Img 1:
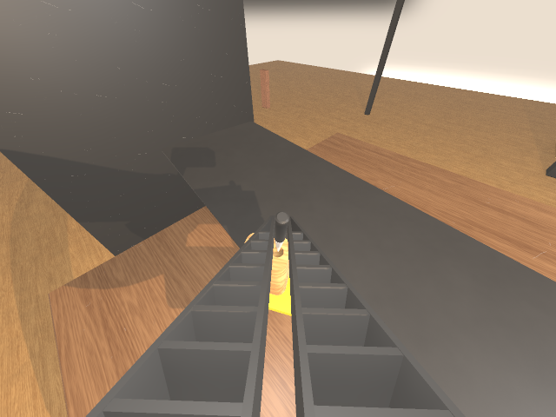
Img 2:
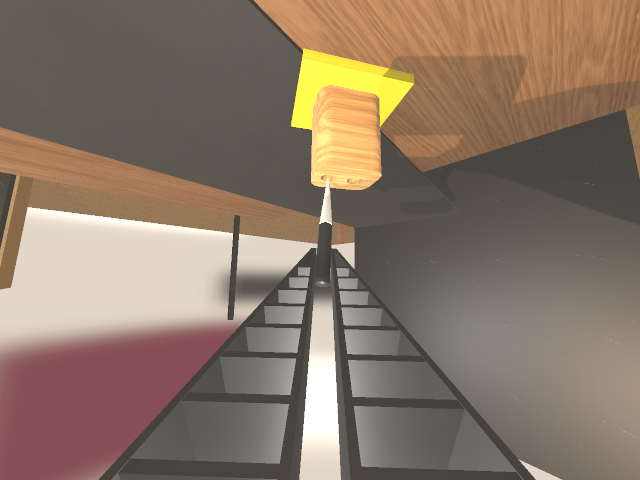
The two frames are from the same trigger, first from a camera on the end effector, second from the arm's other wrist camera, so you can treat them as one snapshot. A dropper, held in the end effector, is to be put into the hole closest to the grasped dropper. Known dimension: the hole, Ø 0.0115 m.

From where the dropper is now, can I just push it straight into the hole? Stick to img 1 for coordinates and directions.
No. Tilt the dropper's tail end 2° to the left and 18° away from the viewer, pivoting on its tip. Then guide it straight in.

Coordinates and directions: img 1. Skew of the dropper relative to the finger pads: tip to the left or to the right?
left

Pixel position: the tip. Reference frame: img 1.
[278, 250]

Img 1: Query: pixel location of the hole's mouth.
[277, 251]

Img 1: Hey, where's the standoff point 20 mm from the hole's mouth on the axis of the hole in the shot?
[277, 238]

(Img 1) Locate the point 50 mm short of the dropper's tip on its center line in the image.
[280, 230]

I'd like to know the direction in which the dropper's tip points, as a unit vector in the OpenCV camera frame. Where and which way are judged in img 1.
[-0.03, 0.46, 0.89]

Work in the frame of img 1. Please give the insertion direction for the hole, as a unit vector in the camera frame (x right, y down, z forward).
[0.01, 0.71, 0.70]

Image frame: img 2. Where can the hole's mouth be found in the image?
[329, 178]

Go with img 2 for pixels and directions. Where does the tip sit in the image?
[328, 179]

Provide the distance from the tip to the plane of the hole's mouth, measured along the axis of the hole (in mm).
0 mm

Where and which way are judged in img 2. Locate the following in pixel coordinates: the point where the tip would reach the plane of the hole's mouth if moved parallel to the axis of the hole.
[328, 178]

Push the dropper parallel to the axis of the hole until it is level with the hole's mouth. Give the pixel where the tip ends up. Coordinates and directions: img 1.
[278, 250]
